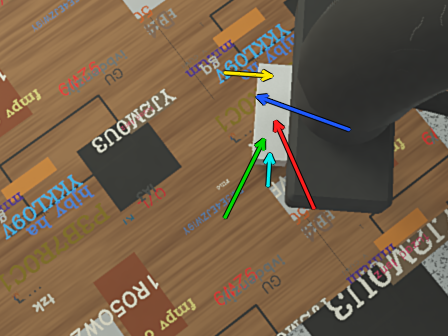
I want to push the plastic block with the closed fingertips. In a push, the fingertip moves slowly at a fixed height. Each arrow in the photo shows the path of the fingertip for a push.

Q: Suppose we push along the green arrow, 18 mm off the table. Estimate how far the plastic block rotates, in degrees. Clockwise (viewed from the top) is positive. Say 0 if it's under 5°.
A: 0

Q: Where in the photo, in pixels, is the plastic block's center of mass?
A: (272, 115)
